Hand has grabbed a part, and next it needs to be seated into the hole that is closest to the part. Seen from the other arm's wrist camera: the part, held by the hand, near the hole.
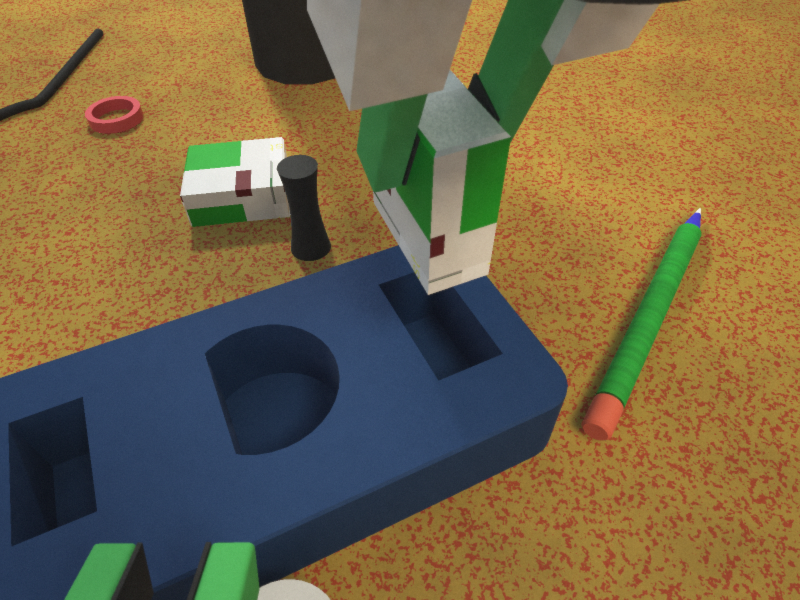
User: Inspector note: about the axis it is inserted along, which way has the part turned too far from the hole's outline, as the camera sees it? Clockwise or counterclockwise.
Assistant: clockwise

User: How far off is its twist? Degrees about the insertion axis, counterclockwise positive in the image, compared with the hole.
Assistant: -2.6

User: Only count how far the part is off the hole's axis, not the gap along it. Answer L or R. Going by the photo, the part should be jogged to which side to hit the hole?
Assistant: R

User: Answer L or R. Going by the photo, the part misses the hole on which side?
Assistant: L

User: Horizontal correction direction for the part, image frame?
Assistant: right

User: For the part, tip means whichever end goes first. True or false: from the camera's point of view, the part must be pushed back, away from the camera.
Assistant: False

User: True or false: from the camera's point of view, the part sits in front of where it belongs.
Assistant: False

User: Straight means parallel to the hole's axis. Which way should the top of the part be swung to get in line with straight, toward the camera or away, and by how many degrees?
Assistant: Away from the camera, 3.3°

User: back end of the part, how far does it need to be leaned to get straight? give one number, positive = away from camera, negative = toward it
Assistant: +3.3°

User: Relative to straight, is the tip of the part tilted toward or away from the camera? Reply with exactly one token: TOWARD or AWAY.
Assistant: AWAY
